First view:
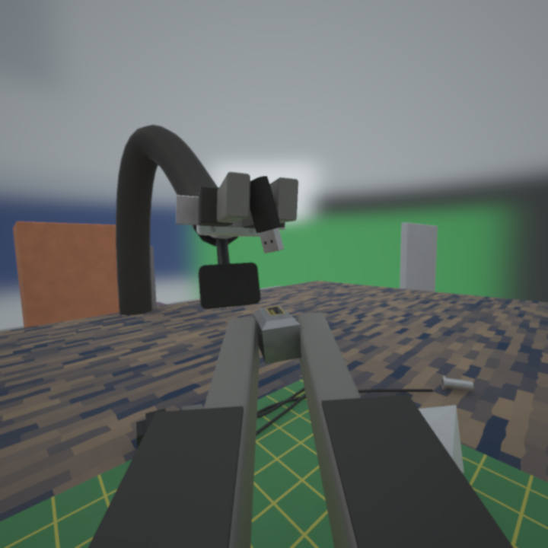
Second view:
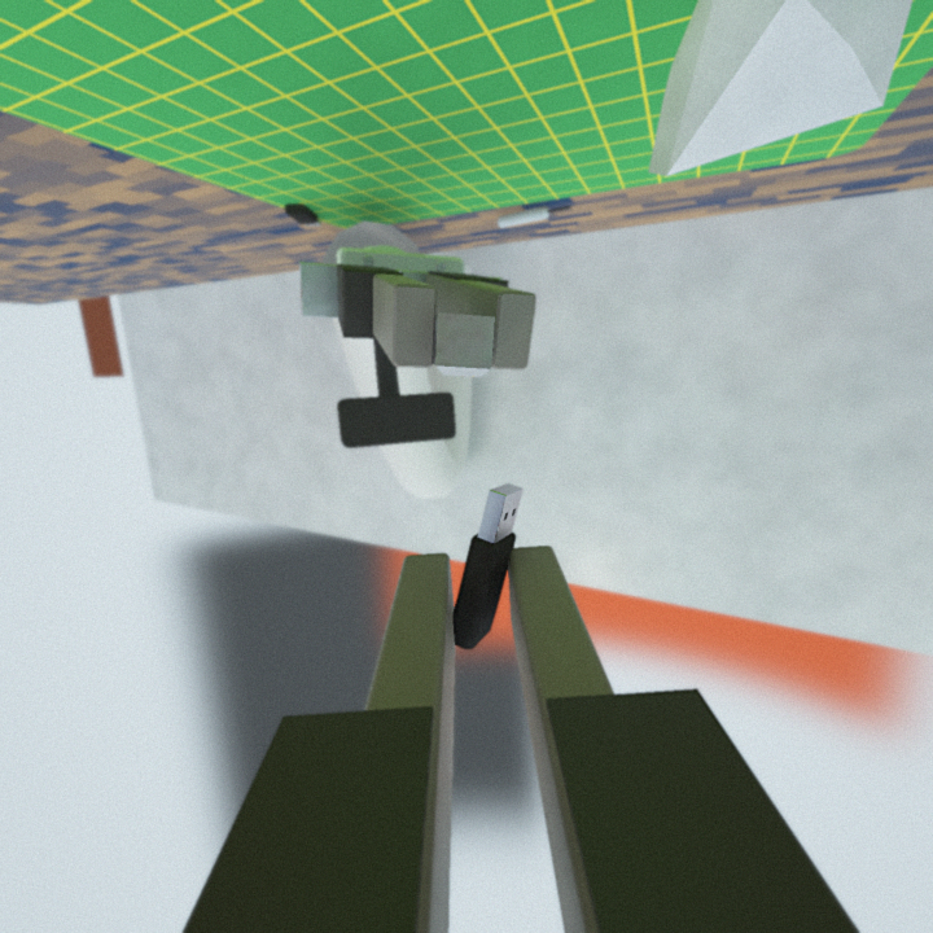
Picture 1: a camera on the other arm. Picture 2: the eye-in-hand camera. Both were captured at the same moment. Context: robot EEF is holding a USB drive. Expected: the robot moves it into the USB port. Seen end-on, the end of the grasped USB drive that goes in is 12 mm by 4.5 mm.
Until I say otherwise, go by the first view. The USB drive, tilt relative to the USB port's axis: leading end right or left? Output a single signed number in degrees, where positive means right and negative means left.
9

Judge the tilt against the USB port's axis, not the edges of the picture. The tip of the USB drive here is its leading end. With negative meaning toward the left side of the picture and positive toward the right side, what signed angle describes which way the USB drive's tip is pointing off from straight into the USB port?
+9°

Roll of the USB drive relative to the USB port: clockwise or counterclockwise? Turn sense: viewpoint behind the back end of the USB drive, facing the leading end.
counterclockwise

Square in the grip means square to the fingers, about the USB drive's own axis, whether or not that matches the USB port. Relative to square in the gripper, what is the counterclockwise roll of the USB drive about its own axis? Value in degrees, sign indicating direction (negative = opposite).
27

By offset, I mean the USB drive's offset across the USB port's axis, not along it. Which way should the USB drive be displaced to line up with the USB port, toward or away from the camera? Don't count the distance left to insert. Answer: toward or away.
toward

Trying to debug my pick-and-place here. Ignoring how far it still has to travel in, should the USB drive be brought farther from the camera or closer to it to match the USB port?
Closer
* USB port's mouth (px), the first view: [275, 310]
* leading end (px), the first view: [274, 251]
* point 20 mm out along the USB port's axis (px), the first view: [270, 265]
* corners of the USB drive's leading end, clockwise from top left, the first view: [264, 253], [269, 251], [284, 249], [278, 250]
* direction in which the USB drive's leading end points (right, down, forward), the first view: [0.26, 0.96, 0.15]
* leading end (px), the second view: [507, 488]
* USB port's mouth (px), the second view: [463, 374]
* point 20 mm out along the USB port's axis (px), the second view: [459, 442]
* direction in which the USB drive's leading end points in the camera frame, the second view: [0.22, -0.95, -0.21]
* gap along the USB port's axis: 0.0240 m
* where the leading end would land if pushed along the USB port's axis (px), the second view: [516, 386]
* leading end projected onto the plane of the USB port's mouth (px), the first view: [278, 293]

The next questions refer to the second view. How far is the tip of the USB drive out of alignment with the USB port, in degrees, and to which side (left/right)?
9 degrees, right

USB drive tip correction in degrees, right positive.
-9

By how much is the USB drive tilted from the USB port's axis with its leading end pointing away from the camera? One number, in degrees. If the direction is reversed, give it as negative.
2
